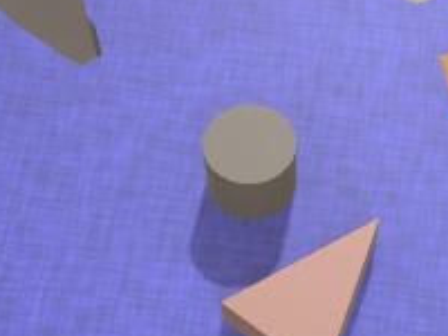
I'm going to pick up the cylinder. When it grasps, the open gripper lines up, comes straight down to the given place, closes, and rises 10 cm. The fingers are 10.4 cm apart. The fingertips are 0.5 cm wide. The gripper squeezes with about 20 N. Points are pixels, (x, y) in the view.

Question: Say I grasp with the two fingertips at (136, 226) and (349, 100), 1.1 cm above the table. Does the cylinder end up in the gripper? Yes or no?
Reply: Yes
